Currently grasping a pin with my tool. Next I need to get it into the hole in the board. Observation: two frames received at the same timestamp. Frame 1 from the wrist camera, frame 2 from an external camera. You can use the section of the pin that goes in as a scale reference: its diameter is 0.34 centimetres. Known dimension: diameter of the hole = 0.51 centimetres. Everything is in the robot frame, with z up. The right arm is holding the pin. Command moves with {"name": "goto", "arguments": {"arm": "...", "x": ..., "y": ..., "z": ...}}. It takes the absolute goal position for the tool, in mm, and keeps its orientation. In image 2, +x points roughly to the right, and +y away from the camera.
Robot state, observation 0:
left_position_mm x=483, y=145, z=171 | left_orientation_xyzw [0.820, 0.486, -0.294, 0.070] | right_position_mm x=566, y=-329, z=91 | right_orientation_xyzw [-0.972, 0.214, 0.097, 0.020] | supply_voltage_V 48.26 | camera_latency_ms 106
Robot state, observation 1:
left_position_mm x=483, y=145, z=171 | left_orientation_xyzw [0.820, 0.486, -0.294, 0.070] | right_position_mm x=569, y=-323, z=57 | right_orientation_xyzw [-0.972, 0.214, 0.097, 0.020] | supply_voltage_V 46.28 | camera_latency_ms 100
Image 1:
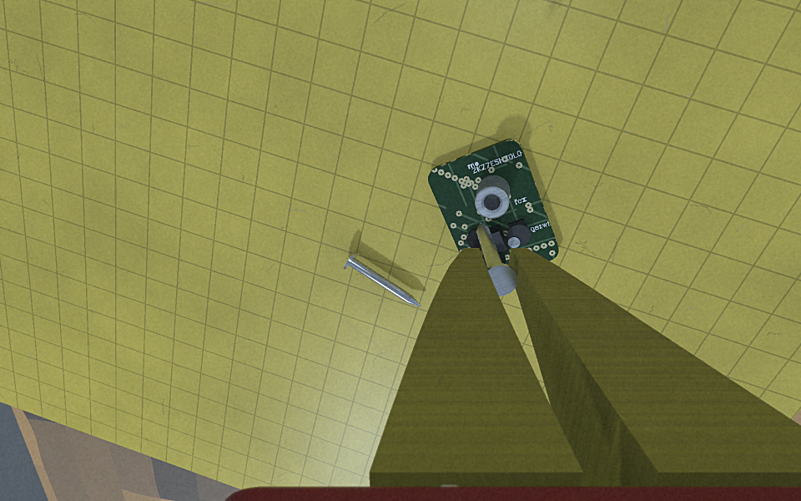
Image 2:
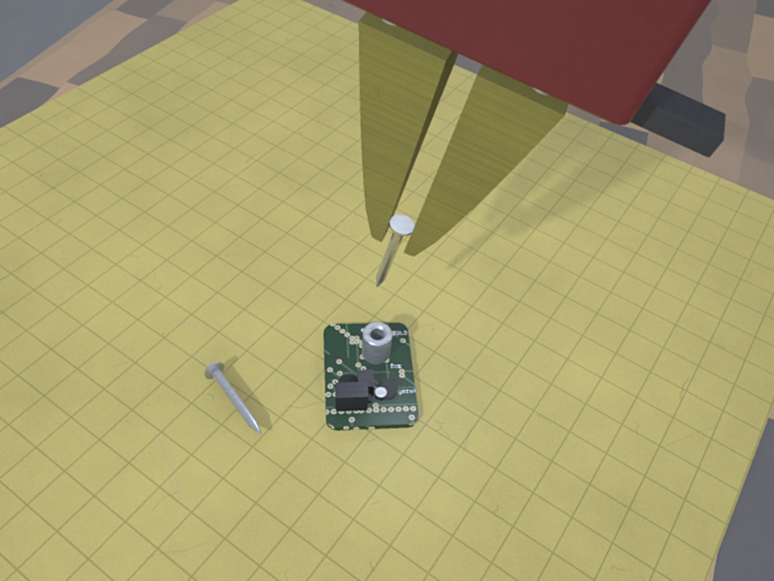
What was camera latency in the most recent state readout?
100 ms
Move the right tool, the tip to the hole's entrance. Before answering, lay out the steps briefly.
Now at x=569, y=-323, z=57
Move by x=1, y=-3, z=-22
x: 569 + 1 = 570
y: -323 - 3 = -326
z: 57 - 22 = 35
Answer: {"name": "goto", "arguments": {"arm": "right", "x": 570, "y": -326, "z": 35}}
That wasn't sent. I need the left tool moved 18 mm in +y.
{"name": "goto", "arguments": {"arm": "left", "x": 483, "y": 163, "z": 171}}
